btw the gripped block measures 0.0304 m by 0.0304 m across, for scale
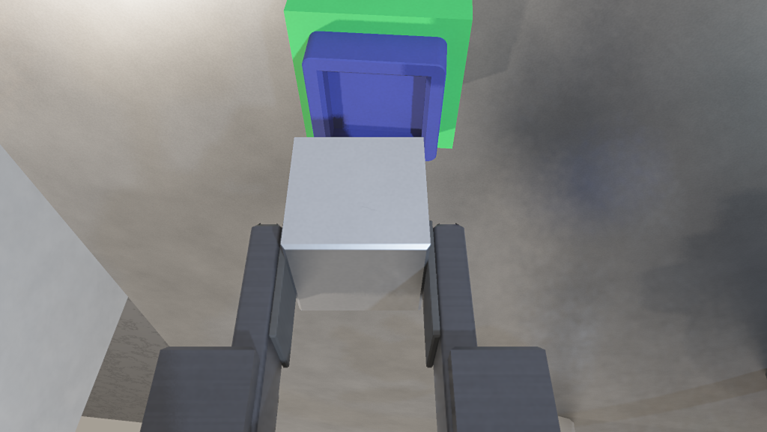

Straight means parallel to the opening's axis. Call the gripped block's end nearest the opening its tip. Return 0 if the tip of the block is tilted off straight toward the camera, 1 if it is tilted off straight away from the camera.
1
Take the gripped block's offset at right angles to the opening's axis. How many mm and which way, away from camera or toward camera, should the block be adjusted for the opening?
15.2 mm away from the camera.
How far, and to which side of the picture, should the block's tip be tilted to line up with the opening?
5.1° to the right
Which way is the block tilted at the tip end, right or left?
Left
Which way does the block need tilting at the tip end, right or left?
Right
